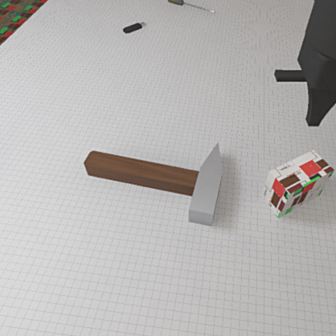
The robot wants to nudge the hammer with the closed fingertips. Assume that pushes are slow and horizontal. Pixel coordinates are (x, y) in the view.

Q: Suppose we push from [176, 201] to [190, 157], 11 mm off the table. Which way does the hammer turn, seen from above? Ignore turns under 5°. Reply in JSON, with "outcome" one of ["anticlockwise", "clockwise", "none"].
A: {"outcome": "clockwise"}
